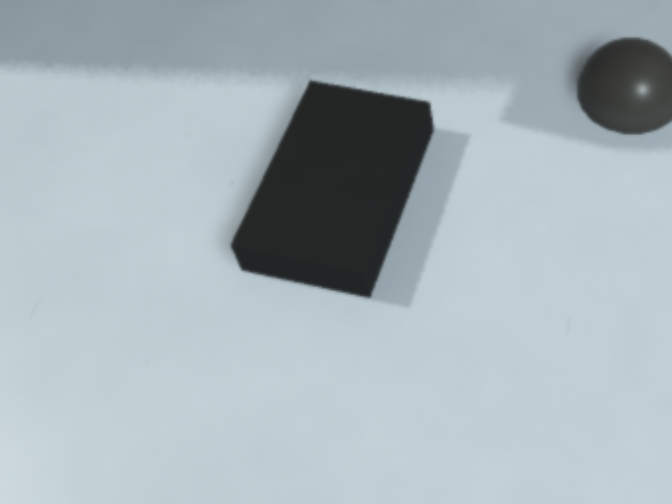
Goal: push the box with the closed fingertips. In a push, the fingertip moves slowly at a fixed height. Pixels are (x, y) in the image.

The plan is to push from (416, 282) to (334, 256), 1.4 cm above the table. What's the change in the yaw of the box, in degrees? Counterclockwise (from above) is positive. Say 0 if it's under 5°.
-22
